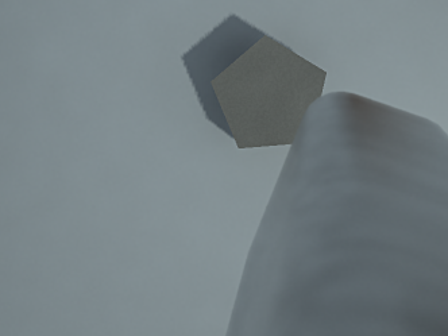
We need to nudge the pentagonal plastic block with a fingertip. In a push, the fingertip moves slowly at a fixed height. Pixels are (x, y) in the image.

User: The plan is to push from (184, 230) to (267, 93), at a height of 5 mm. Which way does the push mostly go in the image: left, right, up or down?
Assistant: up

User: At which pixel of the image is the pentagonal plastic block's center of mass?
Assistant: (268, 94)

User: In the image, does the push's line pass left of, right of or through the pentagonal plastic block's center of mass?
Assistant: Through it

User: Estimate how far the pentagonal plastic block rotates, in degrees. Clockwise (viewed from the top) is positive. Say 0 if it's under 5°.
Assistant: 0
